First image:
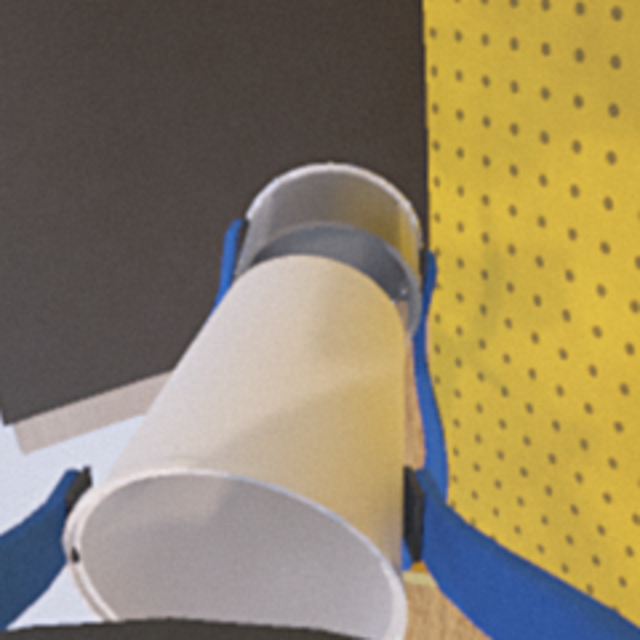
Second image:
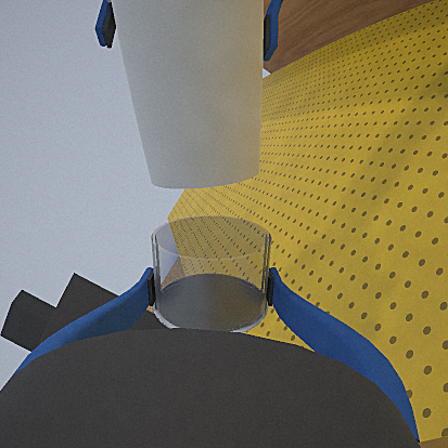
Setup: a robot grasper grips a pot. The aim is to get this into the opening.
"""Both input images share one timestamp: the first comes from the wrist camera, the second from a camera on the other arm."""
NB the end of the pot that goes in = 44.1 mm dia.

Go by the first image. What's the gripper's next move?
Tilt the pot's tail end 6° to the right, pivoting on its tip. Shift the pot 0.0028 m to the right and 0.0059 m further from the camera. Then guide it straight in.
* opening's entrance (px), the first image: (325,306)
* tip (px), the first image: (310,338)
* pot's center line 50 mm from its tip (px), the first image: (264,486)
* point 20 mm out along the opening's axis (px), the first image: (321,349)
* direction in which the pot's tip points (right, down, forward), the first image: [0.20, -0.69, 0.69]
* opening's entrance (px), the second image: (211,234)
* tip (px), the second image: (205,173)
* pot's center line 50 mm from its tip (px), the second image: (192,51)
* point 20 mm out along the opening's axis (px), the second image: (212,187)
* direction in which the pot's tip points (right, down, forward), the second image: [0.08, 0.87, 0.49]
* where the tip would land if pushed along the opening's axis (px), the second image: (204,229)
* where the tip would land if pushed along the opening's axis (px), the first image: (317,285)
